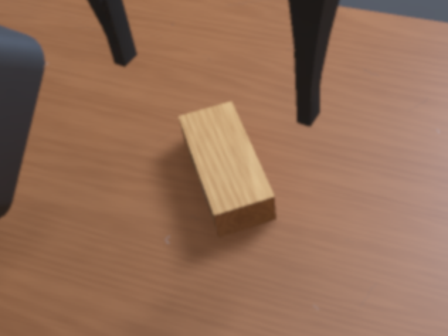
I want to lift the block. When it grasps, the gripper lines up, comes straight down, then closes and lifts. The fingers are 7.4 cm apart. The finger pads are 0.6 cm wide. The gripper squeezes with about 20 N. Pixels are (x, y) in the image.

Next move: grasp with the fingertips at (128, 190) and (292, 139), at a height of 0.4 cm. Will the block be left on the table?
No.
